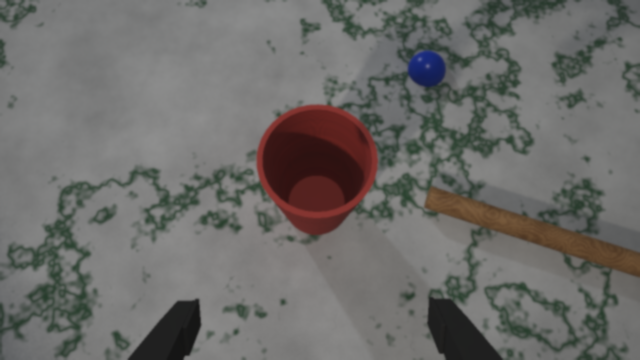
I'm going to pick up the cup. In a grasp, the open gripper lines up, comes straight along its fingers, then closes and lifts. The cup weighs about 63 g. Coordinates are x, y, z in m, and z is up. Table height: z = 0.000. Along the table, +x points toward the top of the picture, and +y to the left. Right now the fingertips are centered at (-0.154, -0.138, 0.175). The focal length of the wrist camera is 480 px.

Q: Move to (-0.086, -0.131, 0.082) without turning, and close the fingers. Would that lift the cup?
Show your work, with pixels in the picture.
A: Open fingertips: (233, 204) and (375, 203)
Their height above the table: 0.082 m
Way in: clear.
The fingers overlap it by 0.020 m from their tips.
They only catch its edge, so the first finger pushes it aside.
Answer: No
